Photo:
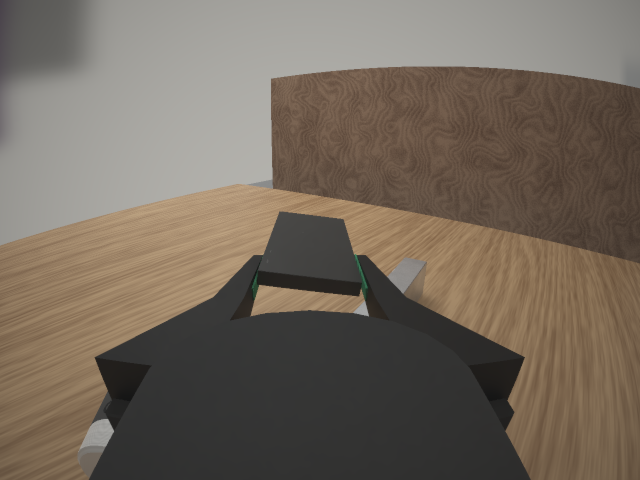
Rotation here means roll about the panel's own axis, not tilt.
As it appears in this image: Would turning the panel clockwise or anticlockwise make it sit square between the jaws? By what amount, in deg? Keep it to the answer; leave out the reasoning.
Anticlockwise, 7.1 degrees
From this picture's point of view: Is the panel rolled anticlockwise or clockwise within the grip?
Clockwise
